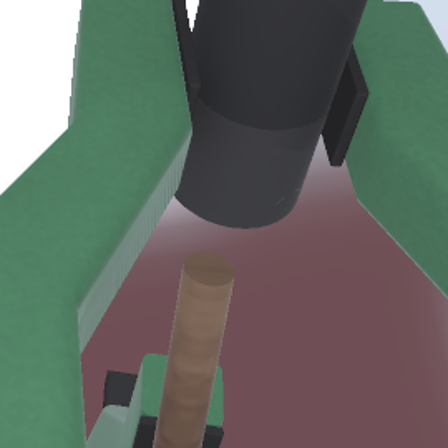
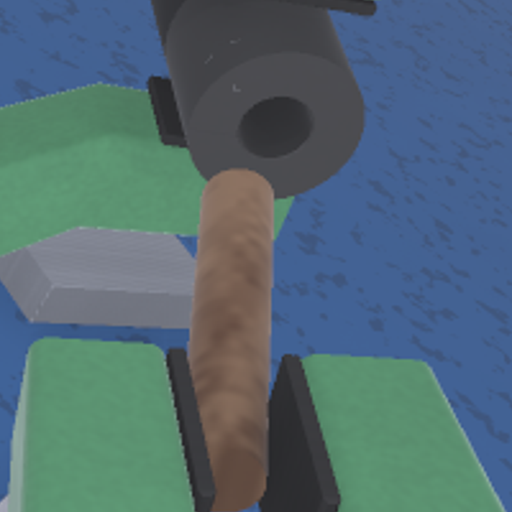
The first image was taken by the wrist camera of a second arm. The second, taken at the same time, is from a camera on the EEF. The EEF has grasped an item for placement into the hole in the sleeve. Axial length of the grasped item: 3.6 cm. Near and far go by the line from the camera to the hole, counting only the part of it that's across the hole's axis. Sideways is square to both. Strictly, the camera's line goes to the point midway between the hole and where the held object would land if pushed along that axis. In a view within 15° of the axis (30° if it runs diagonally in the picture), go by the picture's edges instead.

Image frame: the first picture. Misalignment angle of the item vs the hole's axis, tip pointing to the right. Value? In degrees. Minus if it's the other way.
-5

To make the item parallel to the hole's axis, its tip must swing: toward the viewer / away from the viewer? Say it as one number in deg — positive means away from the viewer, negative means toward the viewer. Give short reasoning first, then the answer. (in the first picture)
Tip at (209, 268)
20 mm back along its center line: (186, 395)
If it were straight, that would be at (179, 368)
The difference has a component of 25.5 px toward the viewer
At about 6.92 px/mm, that's 25.5 / 6.92 = 3.7 mm
Its rear end leans asin(3.7 / 20) = 11° that way, so its tip points away from the viewer
So: -11

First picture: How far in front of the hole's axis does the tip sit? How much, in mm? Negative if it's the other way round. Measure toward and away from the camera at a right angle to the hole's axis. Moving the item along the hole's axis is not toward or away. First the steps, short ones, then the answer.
The first picture: tip at (209, 268), hole at (230, 174)
The second picture: tip at (237, 199), hole at (275, 128)
Let g be the gap along the axis, d the offset away from the first picture's camera, and s the offset to the right in the first picture
s ≈ 0.6 mm
In the first picture it looks 10.9 mm out along the axis: 0.7 g - 0.72 d = 10.9
In the second picture it looks -4.6 mm across the axis (right is positive): 0.97 d + 0.25 s = -4.6
Solving: g = 10.5 mm, d = -4.9 mm
So: 4.9
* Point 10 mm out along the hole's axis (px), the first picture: (214, 232)
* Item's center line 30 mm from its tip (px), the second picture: (224, 422)
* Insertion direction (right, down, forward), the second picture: [0.02, -0.65, 0.76]
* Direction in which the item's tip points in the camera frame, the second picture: [0.21, -0.60, 0.77]
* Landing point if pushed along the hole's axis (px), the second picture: (218, 130)
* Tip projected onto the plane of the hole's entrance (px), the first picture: (226, 207)
